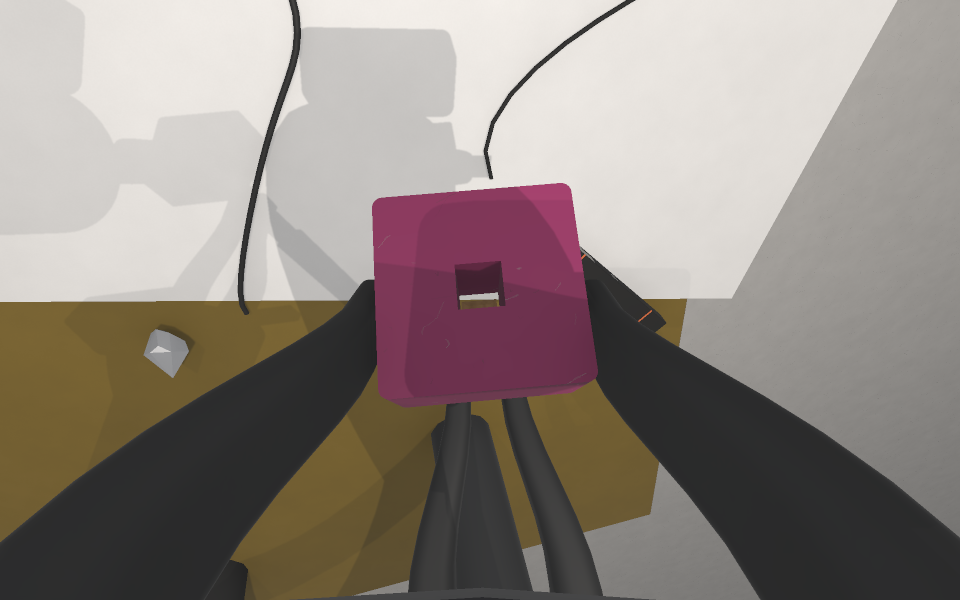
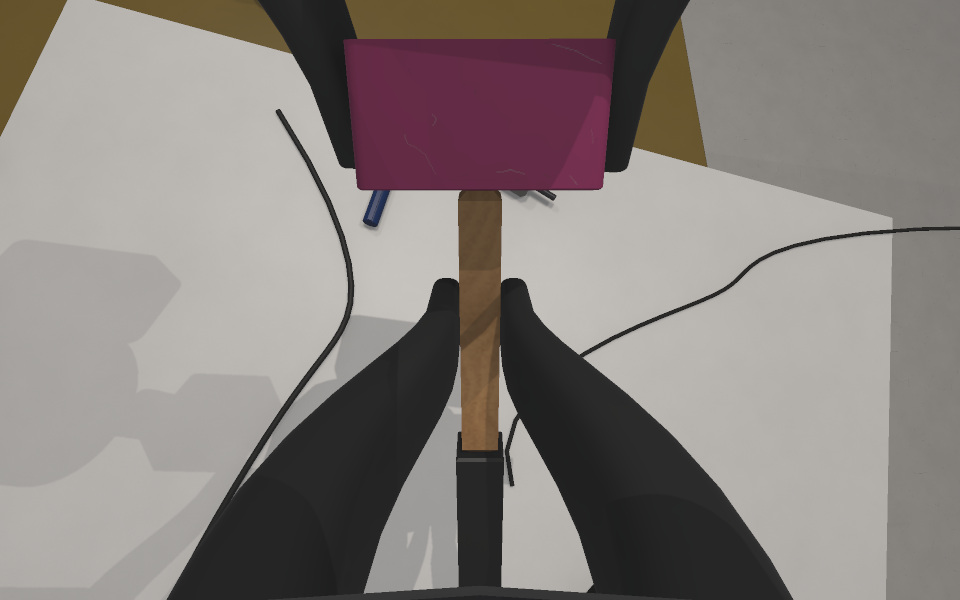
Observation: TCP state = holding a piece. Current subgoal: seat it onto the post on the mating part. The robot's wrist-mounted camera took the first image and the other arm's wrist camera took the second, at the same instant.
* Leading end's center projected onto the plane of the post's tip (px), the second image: [480, 188]
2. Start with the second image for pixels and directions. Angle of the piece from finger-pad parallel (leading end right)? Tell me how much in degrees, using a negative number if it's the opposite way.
0
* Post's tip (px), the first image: [480, 315]
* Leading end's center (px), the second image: [480, 171]
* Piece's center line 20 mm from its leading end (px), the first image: [479, 286]
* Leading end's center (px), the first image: [480, 312]
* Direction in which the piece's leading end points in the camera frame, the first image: [0.01, 0.27, 0.96]
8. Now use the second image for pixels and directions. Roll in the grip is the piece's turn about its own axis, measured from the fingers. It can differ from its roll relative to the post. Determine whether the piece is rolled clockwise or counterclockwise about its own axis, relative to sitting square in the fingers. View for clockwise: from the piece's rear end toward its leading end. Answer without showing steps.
Counterclockwise
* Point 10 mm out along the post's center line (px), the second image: [479, 132]
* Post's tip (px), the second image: [479, 188]
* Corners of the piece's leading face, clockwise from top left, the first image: [390, 239], [555, 225], [578, 392], [397, 408]
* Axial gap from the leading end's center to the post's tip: 3.2 mm
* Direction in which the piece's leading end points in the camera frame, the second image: [0.00, 0.92, 0.38]
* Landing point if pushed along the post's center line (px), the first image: [480, 316]
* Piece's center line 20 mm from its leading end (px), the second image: [479, 52]
